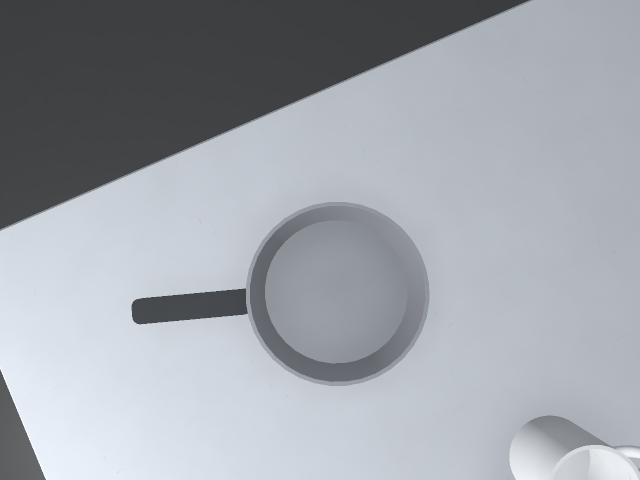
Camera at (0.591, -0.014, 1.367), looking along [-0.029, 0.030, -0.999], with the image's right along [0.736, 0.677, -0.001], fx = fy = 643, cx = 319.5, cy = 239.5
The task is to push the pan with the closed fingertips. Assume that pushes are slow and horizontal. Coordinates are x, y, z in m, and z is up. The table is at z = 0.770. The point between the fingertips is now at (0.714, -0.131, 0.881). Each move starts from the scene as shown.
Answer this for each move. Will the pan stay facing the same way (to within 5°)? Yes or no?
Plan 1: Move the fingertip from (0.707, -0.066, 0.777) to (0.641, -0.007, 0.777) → No
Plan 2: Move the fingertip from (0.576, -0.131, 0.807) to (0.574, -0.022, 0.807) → No
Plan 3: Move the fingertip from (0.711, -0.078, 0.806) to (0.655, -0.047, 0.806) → Yes
